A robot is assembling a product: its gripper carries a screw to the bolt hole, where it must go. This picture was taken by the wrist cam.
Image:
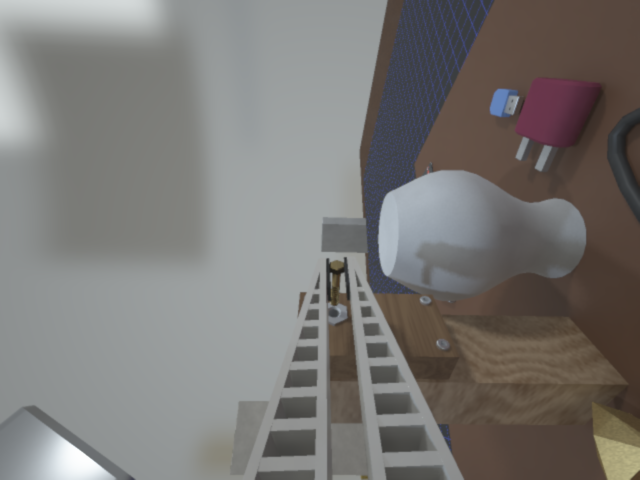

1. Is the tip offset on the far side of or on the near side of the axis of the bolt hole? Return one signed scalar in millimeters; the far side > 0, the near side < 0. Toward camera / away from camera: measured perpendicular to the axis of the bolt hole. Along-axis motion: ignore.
0.7
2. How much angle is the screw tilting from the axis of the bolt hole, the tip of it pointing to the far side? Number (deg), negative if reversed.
0
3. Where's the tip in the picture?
(334, 303)
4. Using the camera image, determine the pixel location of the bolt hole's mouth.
(333, 312)
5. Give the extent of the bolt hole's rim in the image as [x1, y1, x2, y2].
[328, 307, 339, 316]
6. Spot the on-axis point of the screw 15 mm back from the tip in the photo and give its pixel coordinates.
(336, 279)
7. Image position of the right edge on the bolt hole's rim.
(339, 312)
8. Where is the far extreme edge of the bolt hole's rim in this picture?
(334, 307)
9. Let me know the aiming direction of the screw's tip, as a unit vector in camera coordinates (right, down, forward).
[-0.03, 0.83, 0.56]
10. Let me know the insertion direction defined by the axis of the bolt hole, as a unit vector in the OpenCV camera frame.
[-0.03, 0.83, 0.56]
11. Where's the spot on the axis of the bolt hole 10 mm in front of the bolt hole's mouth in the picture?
(334, 297)
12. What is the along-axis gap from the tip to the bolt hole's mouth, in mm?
5.3
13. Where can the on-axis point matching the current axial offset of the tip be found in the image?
(334, 304)
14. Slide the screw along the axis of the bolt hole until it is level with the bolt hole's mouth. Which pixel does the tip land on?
(333, 311)
